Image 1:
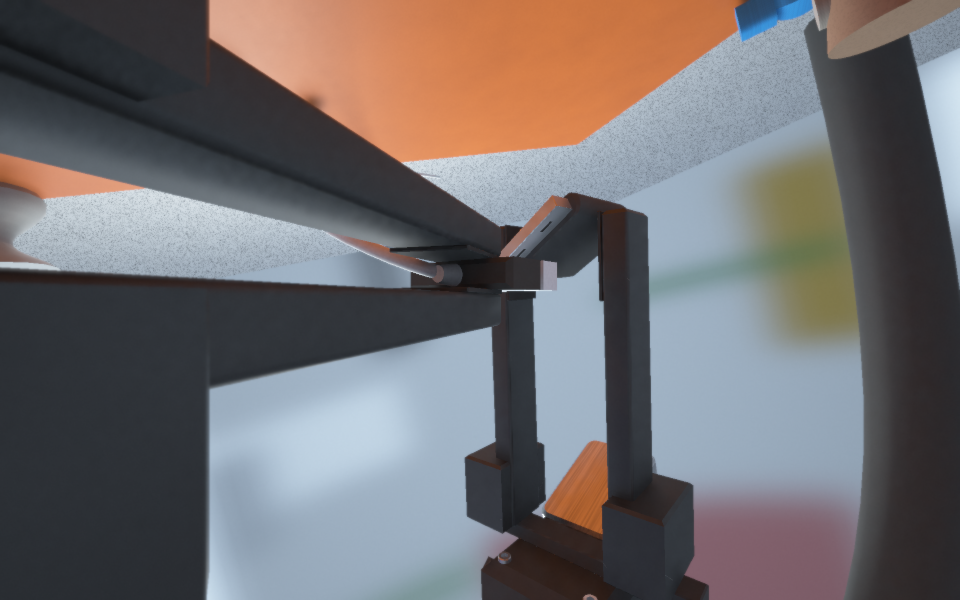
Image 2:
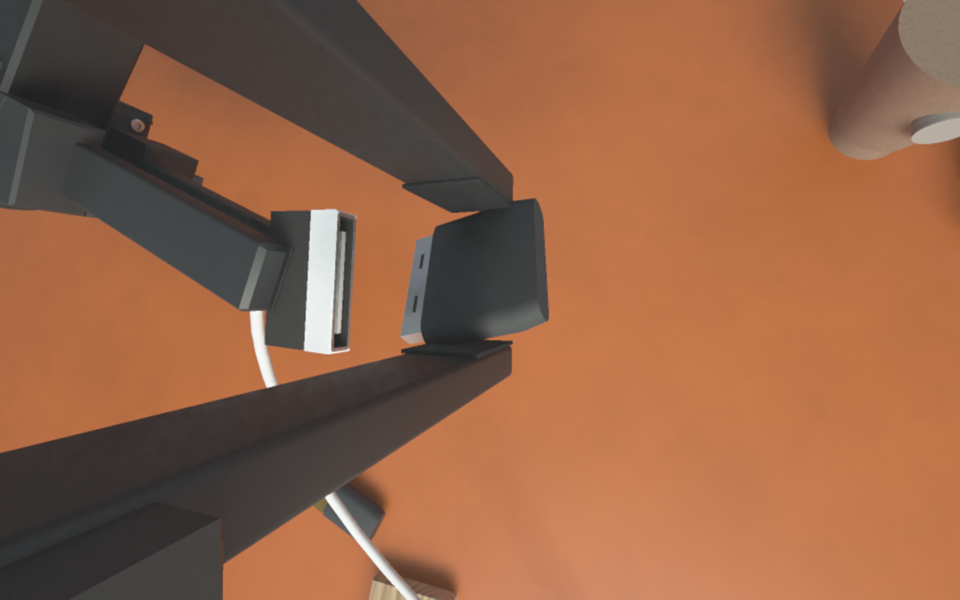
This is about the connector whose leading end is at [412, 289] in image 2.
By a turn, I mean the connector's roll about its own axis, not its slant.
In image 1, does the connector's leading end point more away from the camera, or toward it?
toward
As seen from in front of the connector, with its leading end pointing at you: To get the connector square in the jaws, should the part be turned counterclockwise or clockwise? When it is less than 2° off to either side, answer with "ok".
clockwise
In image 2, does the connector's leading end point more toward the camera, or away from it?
away
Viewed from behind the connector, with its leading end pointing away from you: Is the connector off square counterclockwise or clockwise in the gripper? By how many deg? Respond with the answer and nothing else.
clockwise, 31.4°
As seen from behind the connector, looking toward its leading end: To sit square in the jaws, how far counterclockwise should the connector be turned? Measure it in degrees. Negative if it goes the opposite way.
31.4
